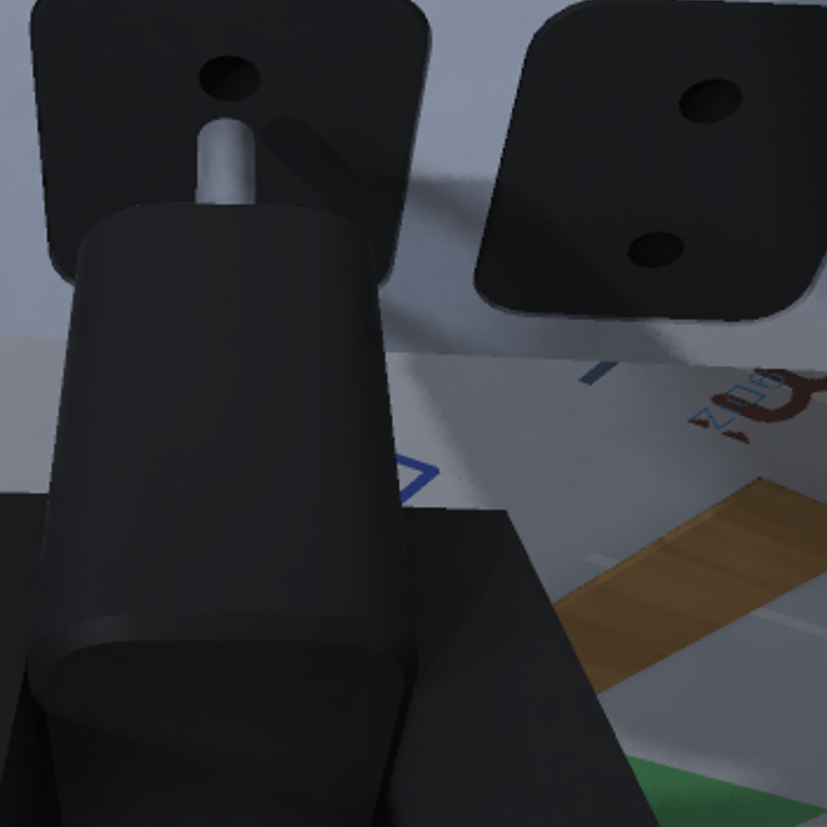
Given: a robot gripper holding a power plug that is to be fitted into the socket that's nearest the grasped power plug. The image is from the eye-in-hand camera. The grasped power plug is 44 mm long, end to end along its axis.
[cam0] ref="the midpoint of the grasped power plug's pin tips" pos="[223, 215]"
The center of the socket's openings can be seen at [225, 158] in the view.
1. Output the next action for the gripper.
It's lined up and straight, so guide it straight in.

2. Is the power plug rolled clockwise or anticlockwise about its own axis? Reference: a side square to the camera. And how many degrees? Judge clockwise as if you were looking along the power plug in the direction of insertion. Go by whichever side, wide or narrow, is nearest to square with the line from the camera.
Clockwise, 1°
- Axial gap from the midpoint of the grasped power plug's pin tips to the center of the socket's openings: 0.64 cm
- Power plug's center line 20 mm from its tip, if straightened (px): [212, 429]
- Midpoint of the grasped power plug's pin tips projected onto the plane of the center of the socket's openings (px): [226, 159]
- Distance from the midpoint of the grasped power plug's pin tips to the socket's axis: 0.01 cm
